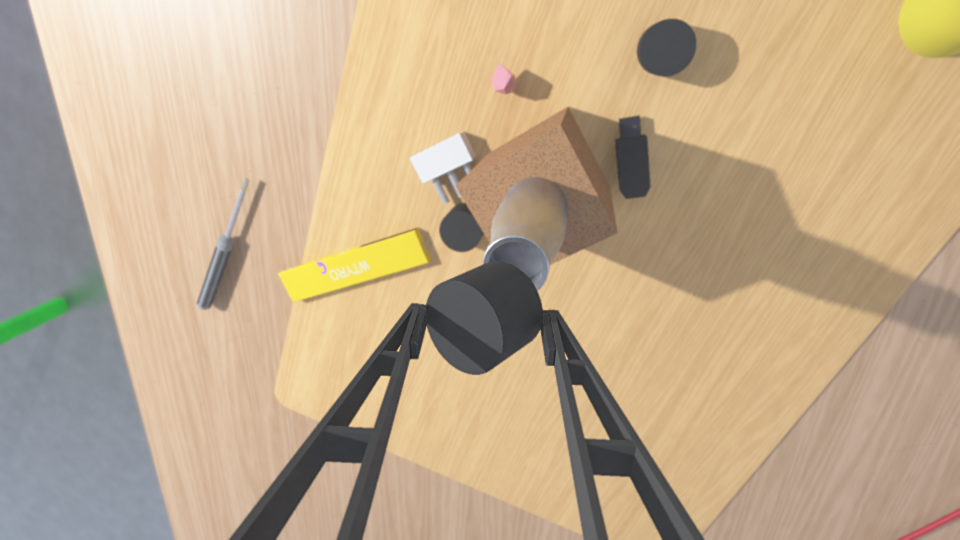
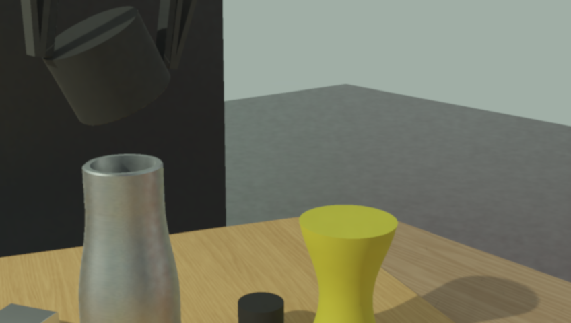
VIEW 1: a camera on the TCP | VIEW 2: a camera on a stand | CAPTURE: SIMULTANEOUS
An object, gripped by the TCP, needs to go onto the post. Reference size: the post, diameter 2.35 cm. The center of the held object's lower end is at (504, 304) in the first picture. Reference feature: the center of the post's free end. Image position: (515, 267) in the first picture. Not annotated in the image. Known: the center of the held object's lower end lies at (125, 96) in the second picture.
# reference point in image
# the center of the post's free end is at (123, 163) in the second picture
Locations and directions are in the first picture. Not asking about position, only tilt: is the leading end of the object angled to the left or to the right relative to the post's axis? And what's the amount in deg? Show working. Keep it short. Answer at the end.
Leading end at (504, 304)
20 mm back along its center line: (464, 327)
If it were straight, that would be at (493, 336)
The difference has a component of 31.2 px to the left
At about 3.54 px/mm, that's 31.2 / 3.54 = 8.8 mm
Its tail end leans asin(8.8 / 20) = 26° that way, so its leading end points to the right
Final answer: 26 degrees right

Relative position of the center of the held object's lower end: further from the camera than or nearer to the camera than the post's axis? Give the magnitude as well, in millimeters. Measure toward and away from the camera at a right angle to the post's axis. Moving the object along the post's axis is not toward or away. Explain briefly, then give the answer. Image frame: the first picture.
The first picture: leading end at (504, 304), post at (515, 267)
The second picture: leading end at (125, 96), post at (123, 163)
Let g be the gap along the axis, d the offset away from the first picture's camera, and s the offset to the right in the first picture
s ≈ 0.6 mm
In the first picture it looks 12.0 mm out along the axis: 0.4 g + 0.92 d = 12.0
In the second picture it looks 19.0 mm out along the axis: 0.96 g - 0.26 d + 0.06 s = 19.0
Solving: g = 20.8 mm, d = 4.0 mm
Final answer: 4.0 mm further
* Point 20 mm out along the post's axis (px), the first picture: (506, 292)
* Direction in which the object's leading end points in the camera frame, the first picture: [0.61, -0.27, 0.74]
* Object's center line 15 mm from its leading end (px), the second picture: (100, 51)
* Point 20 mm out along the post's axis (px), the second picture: (119, 97)
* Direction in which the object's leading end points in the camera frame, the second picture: [0.35, 0.79, 0.50]
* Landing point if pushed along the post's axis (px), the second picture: (128, 166)
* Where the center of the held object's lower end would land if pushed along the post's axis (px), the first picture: (513, 278)
